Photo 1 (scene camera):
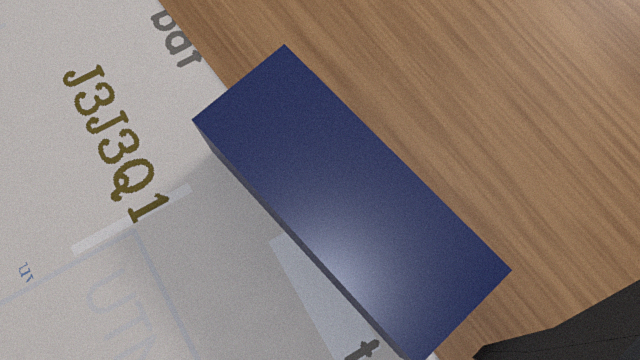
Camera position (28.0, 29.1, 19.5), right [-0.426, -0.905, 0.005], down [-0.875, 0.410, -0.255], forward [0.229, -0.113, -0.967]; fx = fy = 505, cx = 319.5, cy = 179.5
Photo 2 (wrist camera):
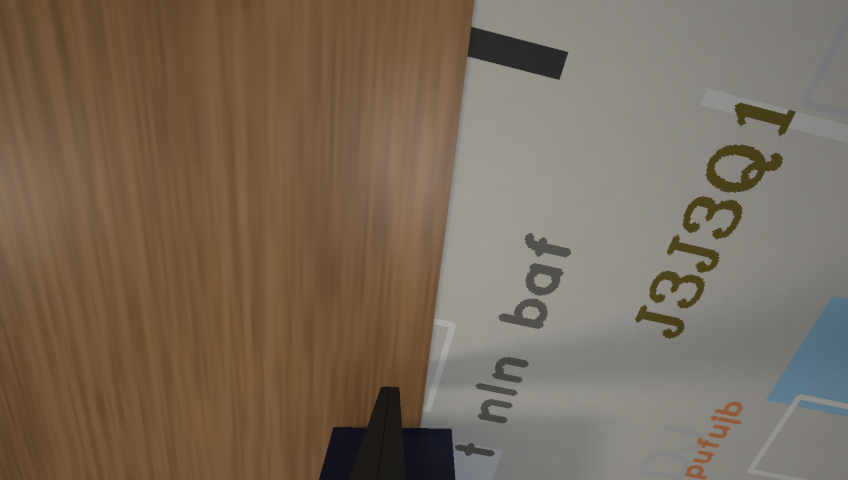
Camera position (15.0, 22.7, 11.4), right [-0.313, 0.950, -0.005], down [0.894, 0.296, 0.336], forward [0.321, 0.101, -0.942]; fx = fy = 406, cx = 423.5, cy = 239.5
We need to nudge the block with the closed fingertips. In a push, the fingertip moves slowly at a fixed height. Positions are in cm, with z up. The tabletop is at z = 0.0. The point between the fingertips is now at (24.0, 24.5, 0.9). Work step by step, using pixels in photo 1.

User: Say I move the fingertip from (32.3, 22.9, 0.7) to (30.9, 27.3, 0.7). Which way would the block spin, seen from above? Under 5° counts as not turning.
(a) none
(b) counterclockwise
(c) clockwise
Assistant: Center of mass: (343, 203)
Path: (415, 141) to (328, 220)
The line of the push goes through the center of mass.
That leaves almost no lever to turn it.
Answer: a
